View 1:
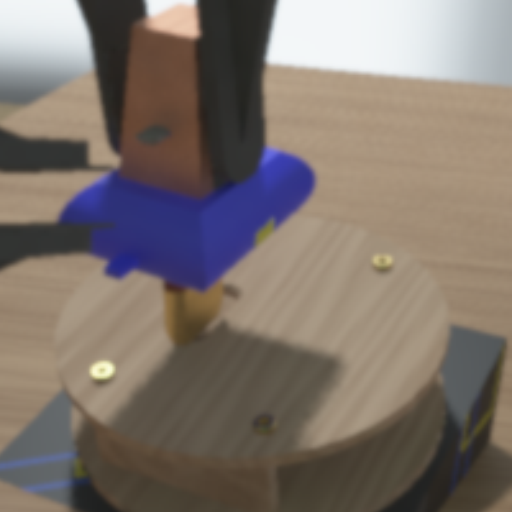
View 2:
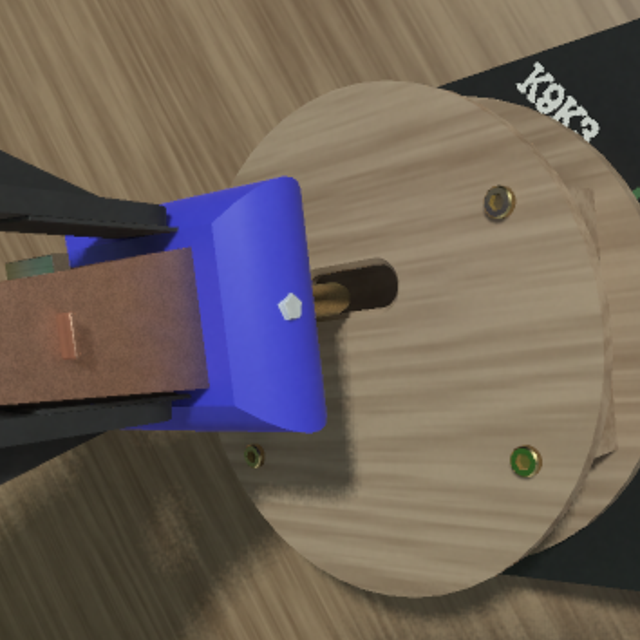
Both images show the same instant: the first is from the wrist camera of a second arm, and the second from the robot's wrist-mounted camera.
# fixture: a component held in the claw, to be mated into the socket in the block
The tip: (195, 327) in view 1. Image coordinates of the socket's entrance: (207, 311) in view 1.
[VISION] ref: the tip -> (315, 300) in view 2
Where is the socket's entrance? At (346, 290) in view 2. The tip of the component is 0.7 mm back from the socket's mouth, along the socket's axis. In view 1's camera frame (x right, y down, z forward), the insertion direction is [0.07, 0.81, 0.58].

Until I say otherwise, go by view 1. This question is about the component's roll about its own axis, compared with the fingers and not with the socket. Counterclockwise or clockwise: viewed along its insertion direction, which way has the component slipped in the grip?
It has slipped counterclockwise in the grip.
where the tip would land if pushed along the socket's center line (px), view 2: (318, 300)
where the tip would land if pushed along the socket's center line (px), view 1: (195, 330)
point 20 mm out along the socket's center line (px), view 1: (198, 233)
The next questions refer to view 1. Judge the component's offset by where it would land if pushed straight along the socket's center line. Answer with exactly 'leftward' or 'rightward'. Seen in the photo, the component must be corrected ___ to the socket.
rightward
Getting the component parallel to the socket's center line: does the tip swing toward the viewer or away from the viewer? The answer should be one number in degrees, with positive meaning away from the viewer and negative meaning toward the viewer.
2
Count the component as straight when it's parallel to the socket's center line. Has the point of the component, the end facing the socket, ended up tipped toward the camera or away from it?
Toward the camera
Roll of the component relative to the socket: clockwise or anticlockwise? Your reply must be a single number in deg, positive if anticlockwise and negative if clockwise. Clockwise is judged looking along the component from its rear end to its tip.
-2
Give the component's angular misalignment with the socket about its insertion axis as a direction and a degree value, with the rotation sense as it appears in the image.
clockwise 2 deg
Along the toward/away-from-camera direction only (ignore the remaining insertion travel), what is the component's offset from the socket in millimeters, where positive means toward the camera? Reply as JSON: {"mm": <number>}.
{"mm": 5.8}
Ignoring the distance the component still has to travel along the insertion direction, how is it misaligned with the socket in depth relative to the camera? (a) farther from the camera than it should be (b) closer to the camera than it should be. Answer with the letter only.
b
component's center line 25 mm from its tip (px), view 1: (192, 222)
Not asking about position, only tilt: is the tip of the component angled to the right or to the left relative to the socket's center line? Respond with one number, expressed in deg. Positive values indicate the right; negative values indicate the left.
-5
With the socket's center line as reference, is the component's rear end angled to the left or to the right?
right
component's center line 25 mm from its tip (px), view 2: (209, 314)
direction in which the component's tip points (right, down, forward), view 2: [0.62, -0.16, 0.77]
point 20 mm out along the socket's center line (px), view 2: (257, 297)
